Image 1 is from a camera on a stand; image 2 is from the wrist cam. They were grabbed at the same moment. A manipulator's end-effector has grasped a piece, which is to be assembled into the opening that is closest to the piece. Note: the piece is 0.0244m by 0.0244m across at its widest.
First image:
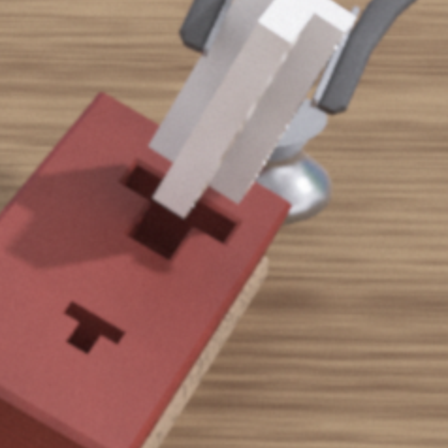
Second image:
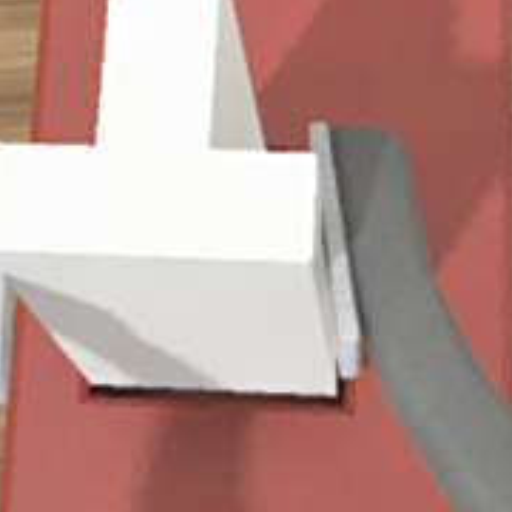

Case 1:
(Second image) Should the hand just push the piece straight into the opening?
No. Tilt the piece's rear end 2° right, pivoting on its tip. Move the piece 1.9 mm up in the image. Then push it straight in.
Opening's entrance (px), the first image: (169, 217)
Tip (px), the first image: (187, 183)
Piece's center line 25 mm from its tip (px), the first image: (235, 103)
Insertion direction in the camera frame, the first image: [-0.45, 0.72, 0.53]
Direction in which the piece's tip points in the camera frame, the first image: [-0.48, 0.70, 0.52]
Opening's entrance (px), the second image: (222, 273)
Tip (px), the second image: (219, 269)
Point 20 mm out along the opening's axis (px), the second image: (211, 223)
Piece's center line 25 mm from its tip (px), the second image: (194, 201)
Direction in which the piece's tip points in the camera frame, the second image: [0.09, 0.35, 0.93]
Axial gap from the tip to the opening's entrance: 9.4 mm
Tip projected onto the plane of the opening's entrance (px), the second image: (224, 291)
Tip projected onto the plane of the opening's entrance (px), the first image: (170, 213)
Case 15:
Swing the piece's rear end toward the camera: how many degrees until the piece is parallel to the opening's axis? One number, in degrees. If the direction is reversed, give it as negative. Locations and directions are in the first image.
0
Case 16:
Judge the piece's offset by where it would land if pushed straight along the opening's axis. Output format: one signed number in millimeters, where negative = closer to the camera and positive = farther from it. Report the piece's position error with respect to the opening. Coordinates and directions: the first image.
1.9
